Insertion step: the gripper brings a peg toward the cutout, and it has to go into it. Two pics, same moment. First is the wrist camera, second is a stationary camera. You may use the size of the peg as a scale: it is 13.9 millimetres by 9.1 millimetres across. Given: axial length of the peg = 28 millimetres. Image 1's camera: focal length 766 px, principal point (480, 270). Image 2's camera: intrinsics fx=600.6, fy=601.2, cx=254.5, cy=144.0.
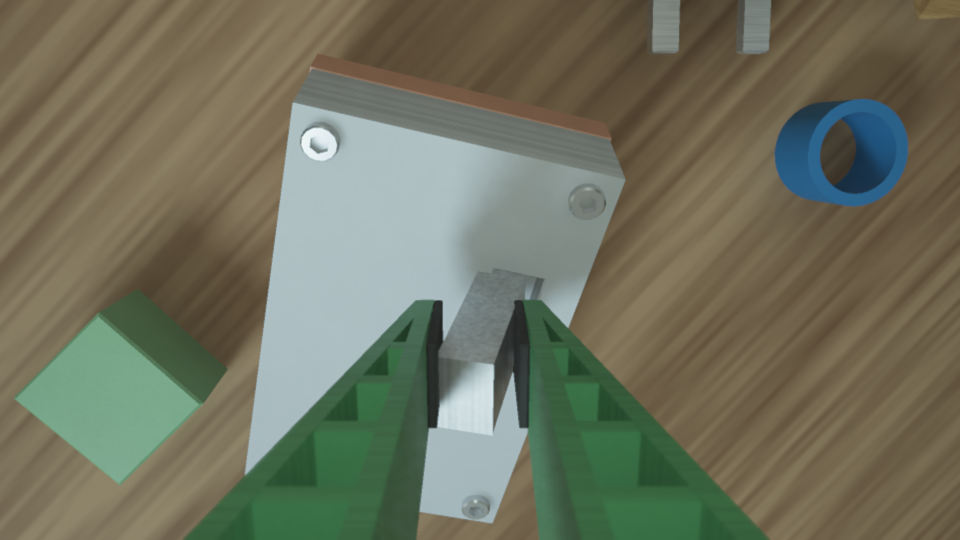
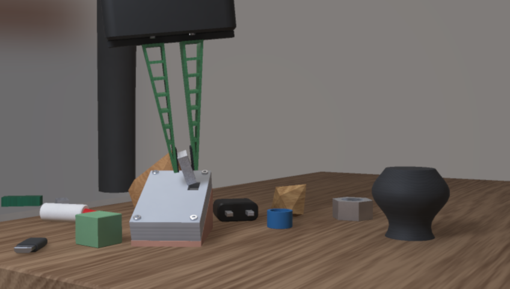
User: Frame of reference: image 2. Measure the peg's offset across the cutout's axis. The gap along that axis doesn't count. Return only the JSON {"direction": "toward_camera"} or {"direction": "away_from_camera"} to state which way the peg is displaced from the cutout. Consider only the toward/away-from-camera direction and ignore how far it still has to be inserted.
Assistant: {"direction": "away_from_camera"}
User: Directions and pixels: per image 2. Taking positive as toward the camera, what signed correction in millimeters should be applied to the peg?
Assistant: +2.6 mm
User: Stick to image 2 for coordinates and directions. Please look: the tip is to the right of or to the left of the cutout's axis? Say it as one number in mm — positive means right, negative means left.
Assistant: -2.1
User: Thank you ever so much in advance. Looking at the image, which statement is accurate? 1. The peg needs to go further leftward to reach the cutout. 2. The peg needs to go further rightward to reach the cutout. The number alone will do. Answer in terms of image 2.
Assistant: 2
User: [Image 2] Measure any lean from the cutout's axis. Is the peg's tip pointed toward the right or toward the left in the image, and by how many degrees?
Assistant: Toward the right, 14°
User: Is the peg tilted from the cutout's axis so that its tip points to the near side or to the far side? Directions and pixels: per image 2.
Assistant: near side
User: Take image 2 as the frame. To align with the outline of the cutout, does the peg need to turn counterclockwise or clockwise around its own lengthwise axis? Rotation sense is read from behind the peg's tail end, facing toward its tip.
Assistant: clockwise
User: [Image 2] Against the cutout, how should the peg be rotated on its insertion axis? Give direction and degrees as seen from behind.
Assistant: Clockwise 14°
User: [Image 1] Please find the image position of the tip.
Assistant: (500, 306)
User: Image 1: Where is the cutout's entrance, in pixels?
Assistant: (509, 305)
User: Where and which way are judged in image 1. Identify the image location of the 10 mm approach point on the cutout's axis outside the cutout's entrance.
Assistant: (511, 336)
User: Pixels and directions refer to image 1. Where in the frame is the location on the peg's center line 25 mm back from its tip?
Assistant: (469, 384)
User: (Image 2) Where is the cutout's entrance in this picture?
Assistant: (193, 186)
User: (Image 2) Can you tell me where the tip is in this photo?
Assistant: (191, 181)
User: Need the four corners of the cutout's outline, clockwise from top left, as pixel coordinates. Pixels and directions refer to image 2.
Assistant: (189, 182), (200, 182), (198, 190), (187, 190)
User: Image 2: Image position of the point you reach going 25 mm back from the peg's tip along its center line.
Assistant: (182, 157)
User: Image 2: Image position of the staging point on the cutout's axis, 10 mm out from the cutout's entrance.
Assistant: (193, 176)
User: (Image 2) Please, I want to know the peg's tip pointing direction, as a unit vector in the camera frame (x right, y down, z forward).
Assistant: [0.26, 0.88, 0.40]
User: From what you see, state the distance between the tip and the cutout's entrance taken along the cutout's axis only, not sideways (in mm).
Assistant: 4.2 mm
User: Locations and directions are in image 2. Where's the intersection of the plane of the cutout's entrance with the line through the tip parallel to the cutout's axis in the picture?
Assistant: (191, 185)
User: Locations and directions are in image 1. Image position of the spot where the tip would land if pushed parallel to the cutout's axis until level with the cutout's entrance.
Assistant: (500, 294)
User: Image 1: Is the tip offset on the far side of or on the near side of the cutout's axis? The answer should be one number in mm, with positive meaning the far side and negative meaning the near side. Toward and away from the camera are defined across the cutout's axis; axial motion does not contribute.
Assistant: -2.9
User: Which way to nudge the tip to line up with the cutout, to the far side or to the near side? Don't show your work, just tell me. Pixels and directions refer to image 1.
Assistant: far side
